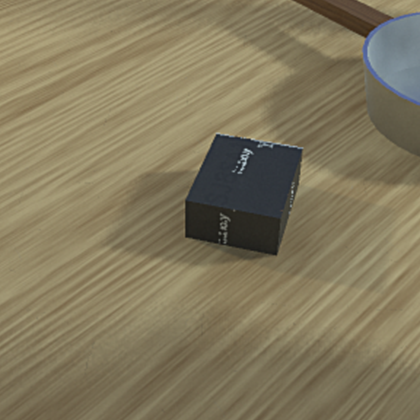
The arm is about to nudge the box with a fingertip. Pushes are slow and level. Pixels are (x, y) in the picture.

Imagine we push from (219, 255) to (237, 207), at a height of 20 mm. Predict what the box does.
It slides along with almost no turn.
